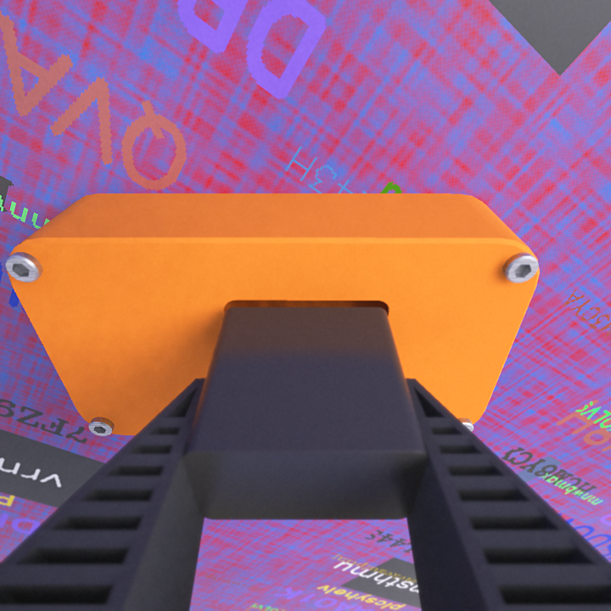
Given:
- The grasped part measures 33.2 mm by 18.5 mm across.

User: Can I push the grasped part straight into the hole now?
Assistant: Yes. It's lined up and straight, so guide it straight in.
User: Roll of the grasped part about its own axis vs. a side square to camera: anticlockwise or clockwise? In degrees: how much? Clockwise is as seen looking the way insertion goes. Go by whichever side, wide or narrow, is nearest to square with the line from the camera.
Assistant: 0 degrees
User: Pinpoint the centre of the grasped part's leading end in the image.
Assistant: [305, 342]
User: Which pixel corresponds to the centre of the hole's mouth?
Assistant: [306, 336]
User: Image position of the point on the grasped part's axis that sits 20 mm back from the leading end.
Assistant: [305, 418]
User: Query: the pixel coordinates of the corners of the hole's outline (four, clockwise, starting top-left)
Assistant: [222, 300], [390, 300], [380, 368], [232, 368]
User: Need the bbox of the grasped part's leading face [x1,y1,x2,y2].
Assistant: [222, 307, 388, 372]
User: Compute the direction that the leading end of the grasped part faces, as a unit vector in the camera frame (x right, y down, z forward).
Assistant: [0.00, -0.58, 0.81]
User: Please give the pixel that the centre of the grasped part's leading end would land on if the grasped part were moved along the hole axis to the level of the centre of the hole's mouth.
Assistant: [305, 337]
